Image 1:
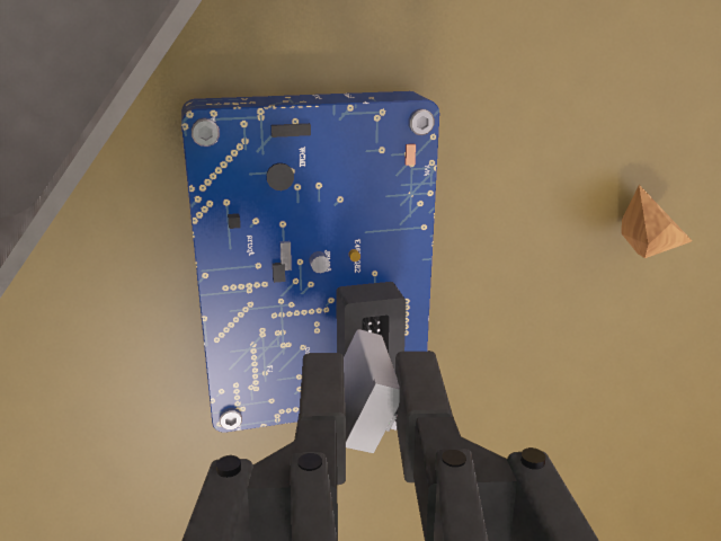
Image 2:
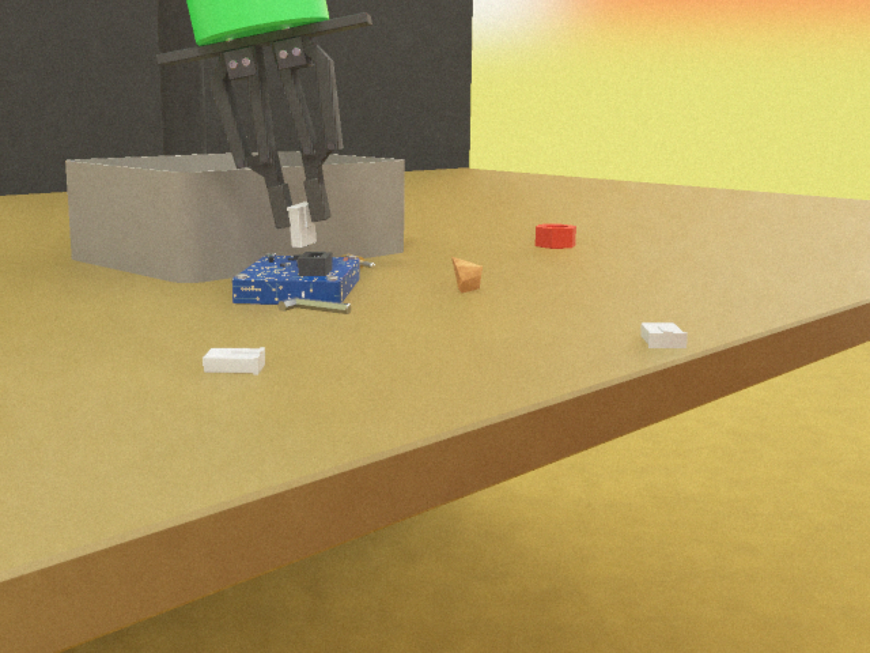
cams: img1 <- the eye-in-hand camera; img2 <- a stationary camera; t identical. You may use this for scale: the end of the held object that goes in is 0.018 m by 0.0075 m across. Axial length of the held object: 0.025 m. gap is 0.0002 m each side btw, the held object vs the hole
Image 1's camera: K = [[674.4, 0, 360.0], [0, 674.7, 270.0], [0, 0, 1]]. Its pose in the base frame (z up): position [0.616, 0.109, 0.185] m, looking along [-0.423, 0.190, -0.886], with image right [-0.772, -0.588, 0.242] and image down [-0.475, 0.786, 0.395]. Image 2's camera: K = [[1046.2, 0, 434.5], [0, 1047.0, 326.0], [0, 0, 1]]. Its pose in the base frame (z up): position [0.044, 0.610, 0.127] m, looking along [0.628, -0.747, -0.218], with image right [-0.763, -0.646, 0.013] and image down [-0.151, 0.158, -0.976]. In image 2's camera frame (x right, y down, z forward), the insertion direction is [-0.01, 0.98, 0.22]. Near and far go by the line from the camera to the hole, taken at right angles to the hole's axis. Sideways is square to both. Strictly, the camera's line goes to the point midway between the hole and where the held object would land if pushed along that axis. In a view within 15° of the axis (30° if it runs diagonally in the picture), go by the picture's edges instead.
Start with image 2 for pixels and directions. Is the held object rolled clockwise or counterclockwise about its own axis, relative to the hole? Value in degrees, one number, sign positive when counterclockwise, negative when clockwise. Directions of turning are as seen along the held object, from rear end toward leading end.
-22
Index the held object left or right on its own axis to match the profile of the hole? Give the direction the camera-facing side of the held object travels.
right
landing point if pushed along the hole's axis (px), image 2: (304, 254)
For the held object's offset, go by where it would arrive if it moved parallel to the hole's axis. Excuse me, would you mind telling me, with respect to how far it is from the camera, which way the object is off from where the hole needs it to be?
Too far from the camera
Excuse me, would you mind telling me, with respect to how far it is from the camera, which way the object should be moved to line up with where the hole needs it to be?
Nearer the camera
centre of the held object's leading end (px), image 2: (304, 244)
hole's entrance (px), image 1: (375, 345)
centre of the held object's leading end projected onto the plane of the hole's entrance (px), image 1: (351, 347)
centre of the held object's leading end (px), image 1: (356, 358)
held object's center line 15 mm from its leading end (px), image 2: (302, 221)
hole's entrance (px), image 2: (315, 255)
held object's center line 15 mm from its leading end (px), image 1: (366, 393)
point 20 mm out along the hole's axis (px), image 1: (395, 384)
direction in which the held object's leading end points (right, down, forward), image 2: [0.06, 0.96, 0.28]
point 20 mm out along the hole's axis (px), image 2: (314, 223)
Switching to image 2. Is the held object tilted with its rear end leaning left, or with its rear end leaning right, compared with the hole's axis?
left
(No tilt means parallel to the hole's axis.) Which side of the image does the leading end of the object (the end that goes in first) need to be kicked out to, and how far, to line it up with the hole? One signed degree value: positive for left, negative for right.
5°
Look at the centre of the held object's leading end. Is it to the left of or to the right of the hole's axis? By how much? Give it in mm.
7 mm left
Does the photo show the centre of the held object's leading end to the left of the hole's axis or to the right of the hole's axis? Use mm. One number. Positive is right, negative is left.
-7
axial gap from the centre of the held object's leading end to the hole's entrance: 6 mm
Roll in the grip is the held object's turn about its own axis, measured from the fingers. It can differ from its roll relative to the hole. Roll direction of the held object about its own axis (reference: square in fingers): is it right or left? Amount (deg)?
23 degrees left
